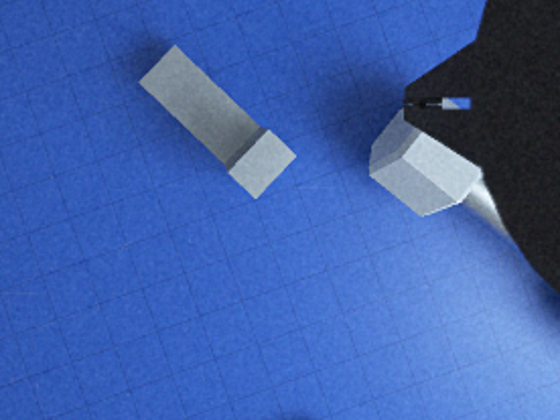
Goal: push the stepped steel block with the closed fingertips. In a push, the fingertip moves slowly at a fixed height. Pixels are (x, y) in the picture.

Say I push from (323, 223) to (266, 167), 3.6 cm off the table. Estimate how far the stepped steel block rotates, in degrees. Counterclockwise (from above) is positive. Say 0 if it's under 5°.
0
